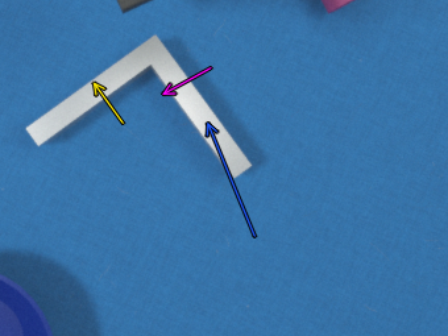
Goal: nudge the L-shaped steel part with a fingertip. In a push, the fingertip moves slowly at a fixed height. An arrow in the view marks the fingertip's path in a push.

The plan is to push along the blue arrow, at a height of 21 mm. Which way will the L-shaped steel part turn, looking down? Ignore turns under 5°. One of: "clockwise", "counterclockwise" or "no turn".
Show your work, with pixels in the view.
The push goes from [254, 236] to [208, 123].
In the view, it goes mostly up.
The center of mass is at [146, 102].
The push's line passes right of the center of mass.
Pushing up, right of the center of mass, turns it counterclockwise.
Answer: counterclockwise
